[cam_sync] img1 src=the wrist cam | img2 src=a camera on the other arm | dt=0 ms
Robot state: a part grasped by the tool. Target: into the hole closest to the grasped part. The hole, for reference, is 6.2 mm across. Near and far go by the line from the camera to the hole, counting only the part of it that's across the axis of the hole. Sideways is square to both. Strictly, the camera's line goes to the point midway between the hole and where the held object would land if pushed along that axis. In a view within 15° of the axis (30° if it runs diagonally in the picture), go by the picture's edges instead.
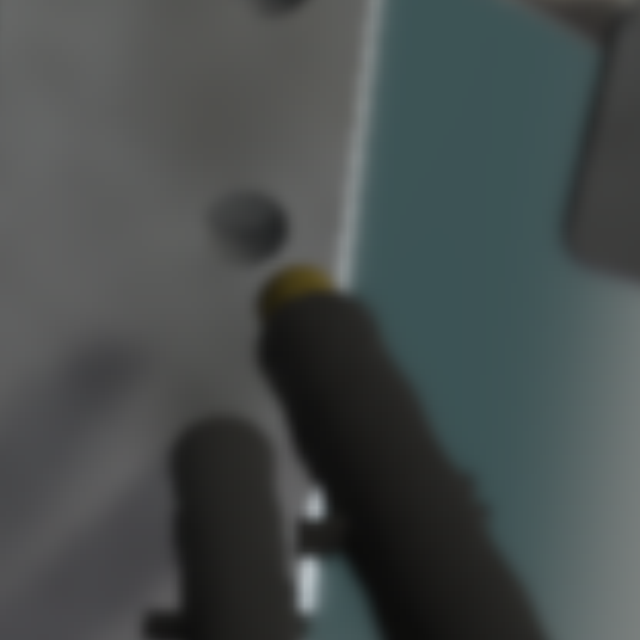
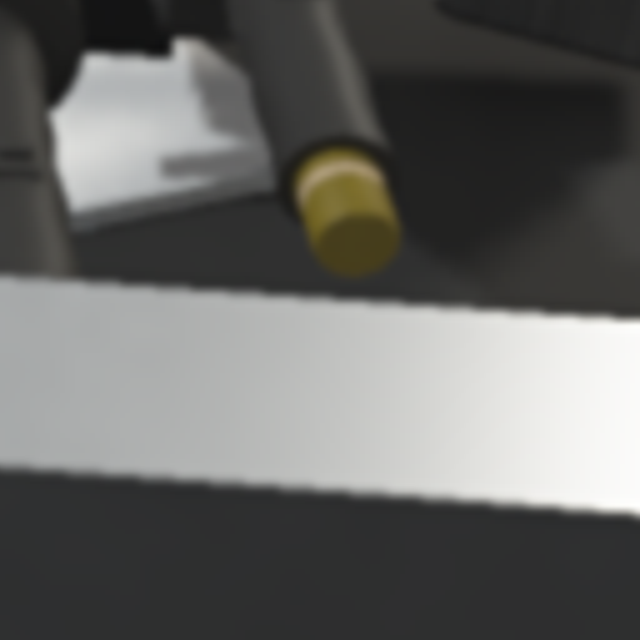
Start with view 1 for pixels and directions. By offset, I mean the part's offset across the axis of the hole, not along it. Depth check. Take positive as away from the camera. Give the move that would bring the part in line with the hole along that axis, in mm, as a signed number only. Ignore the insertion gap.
+2
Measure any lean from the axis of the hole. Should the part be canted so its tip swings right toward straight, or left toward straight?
Right
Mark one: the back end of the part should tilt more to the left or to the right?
left
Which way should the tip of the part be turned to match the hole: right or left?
Right
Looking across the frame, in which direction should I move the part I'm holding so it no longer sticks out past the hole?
To the left.
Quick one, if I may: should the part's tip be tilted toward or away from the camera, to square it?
Away
